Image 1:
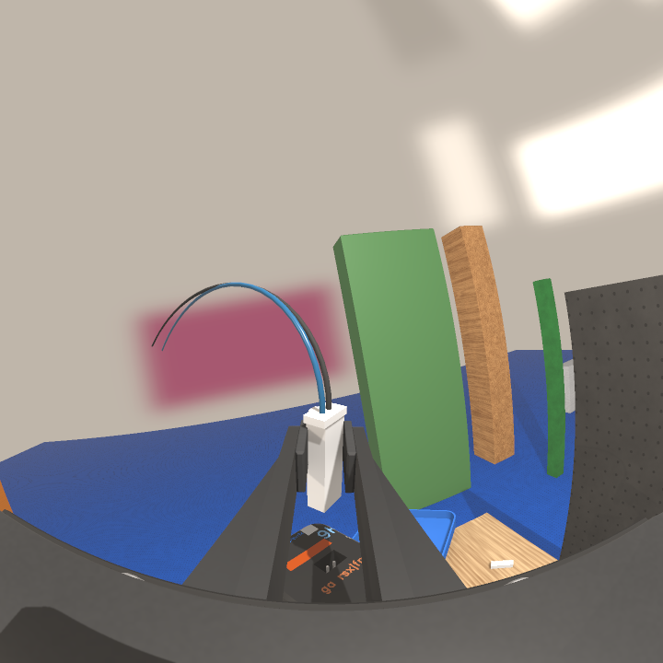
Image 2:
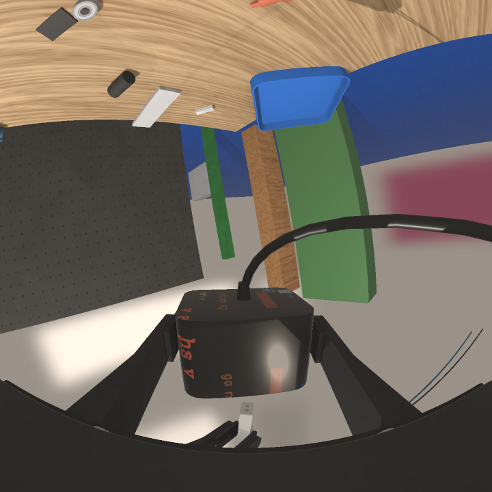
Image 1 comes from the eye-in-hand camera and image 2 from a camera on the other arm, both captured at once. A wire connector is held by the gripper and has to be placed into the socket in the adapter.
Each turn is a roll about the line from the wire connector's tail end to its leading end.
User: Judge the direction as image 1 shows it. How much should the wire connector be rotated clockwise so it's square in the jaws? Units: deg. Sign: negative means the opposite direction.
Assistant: -32
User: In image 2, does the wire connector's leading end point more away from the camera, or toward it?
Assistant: Toward
